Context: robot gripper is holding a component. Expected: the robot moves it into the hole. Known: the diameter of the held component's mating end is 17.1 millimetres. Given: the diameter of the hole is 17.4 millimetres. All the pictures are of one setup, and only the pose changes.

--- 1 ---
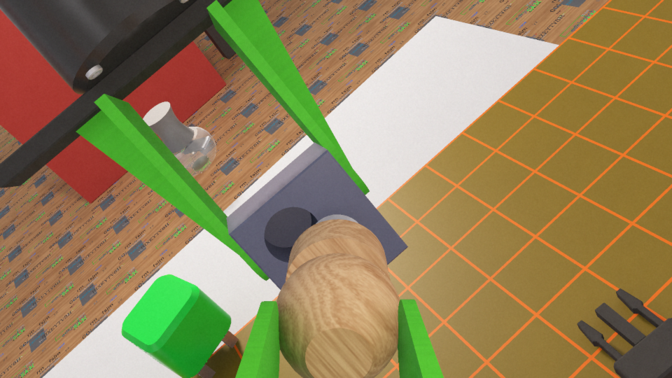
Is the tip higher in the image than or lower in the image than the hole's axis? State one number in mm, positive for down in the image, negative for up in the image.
1.4
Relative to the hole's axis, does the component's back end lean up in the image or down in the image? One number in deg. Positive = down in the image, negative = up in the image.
8
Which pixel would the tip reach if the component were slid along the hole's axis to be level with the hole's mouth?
(335, 237)

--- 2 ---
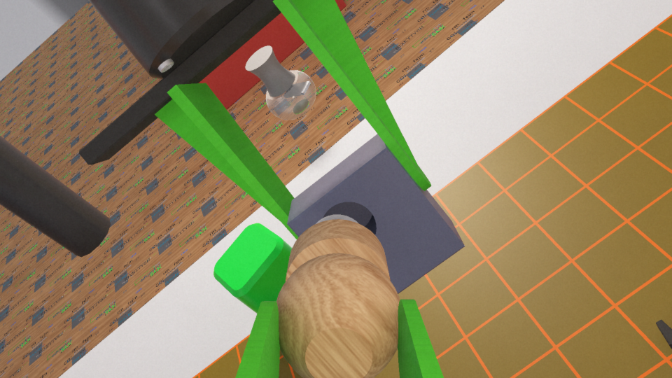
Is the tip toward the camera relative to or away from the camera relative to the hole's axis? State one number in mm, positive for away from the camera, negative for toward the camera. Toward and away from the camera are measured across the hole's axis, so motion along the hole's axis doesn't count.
1.4
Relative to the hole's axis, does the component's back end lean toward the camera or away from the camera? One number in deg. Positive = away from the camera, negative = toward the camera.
0
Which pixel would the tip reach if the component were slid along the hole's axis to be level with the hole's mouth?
(337, 233)
